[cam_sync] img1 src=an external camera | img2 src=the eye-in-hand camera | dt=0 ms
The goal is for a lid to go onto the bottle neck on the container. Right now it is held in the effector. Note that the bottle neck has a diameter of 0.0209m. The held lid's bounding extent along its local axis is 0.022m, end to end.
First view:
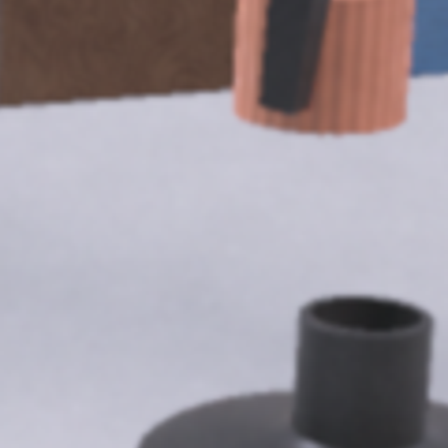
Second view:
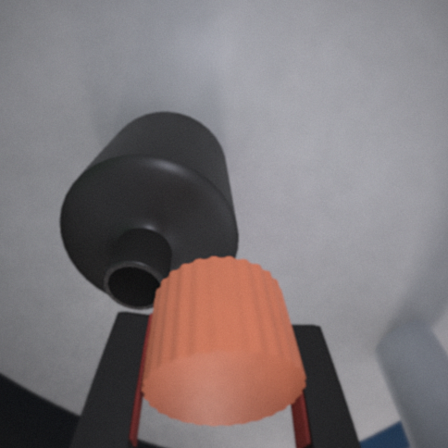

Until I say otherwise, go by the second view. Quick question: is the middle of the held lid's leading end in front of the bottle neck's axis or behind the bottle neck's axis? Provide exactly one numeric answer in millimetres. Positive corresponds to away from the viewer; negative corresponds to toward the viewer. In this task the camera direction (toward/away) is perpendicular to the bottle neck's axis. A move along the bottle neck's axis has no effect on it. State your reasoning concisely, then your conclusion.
The second view: leading end at [219, 306], bottle neck at [134, 287]
The first view: leading end at [319, 114], bottle neck at [366, 314]
Let g be the gap along the axis, d the offset away from the second view's camera, and s the offset to the right in the second view
s ≈ 22.0 mm
In the second view it looks -0.3 mm out along the axis: 0.7 g + 0.71 d - 0.11 s = -0.3
In the first view it looks 32.0 mm out along the axis: 0.95 g - 0.13 d + 0.28 s = 32.0
Solving: g = 24.3 mm, d = -21.0 mm
So: -21.0
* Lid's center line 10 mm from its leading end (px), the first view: [322, 54]
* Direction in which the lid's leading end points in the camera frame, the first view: [-0.01, 0.96, 0.29]
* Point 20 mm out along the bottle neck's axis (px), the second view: [122, 337]
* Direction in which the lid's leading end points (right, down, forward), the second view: [-0.04, -0.44, 0.90]
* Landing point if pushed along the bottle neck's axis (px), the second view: [215, 243]
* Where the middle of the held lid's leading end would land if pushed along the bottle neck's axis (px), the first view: [310, 257]
